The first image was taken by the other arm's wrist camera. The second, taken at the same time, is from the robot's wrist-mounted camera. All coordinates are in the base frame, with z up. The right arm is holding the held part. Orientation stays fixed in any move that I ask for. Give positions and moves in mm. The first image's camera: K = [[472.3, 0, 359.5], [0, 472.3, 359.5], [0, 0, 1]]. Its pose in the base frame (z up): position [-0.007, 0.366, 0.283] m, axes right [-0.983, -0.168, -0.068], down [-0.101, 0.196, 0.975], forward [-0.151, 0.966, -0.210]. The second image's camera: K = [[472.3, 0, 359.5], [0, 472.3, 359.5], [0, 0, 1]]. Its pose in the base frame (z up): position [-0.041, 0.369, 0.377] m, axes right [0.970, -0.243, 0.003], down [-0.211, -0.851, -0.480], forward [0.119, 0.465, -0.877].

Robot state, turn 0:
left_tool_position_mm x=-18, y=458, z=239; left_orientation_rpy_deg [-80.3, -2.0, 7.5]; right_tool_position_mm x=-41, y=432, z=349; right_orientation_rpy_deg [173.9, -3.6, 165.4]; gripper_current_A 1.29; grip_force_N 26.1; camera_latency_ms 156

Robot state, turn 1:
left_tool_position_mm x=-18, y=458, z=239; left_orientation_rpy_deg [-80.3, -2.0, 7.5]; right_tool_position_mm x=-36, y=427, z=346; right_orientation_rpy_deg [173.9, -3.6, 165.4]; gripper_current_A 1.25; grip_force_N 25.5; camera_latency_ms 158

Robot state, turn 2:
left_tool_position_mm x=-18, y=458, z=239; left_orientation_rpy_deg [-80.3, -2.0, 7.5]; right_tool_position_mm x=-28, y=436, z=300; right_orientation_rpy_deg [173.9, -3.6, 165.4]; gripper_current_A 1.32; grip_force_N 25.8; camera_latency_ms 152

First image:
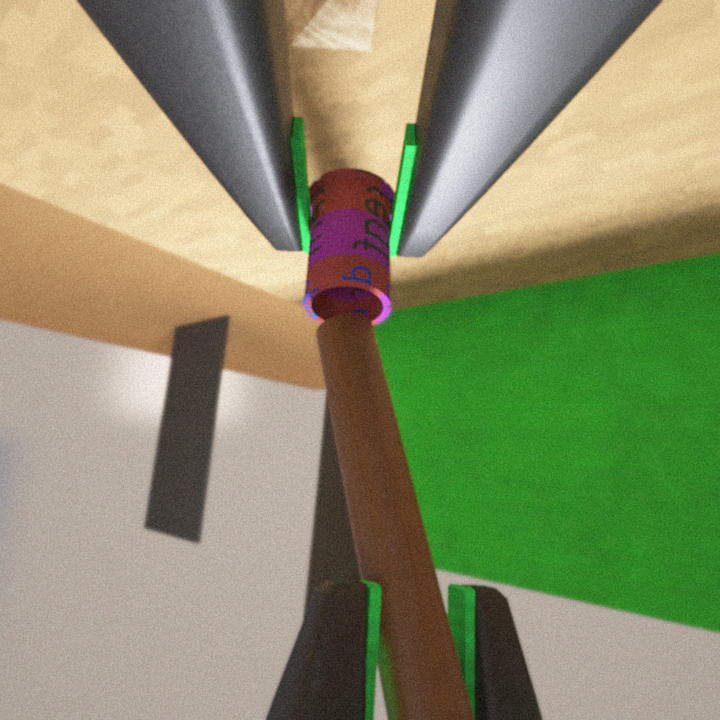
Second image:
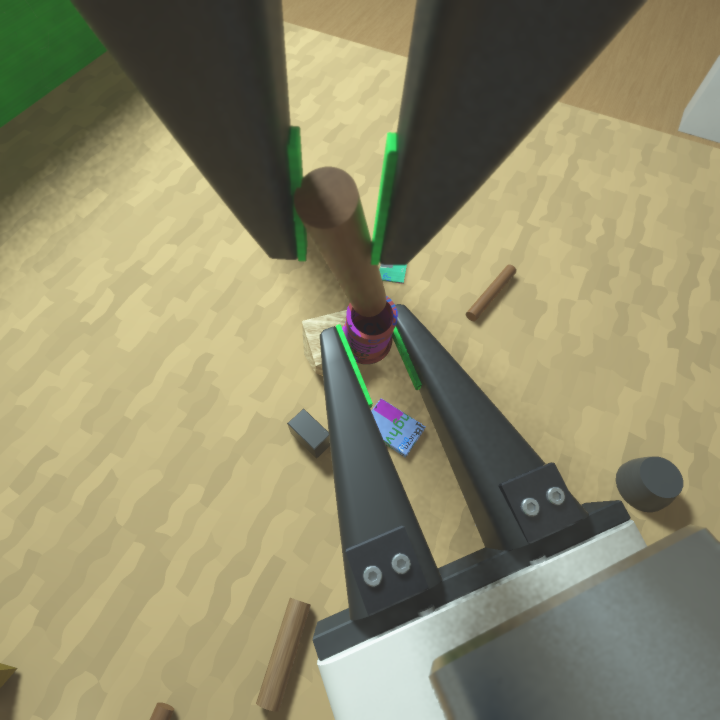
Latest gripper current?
1.32 A

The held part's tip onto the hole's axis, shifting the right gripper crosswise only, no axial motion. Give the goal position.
x=-28, y=432, z=299

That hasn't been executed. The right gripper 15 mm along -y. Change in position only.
x=0, y=-15, z=0
